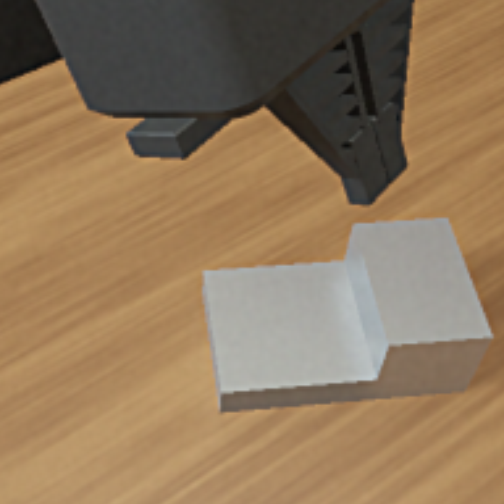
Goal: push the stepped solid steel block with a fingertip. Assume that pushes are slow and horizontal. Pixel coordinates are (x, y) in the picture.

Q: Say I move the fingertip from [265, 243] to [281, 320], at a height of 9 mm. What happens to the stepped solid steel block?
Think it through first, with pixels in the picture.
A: In the picture, it goes mostly down.
The center of mass is at [361, 317]. Projected to the push's height, it's at [359, 325].
The push's line passes left of the center of mass.
Pushing down, left of the center of mass, turns it counterclockwise.
Answer: It slides, and turns counterclockwise by about 25° (seen from above).
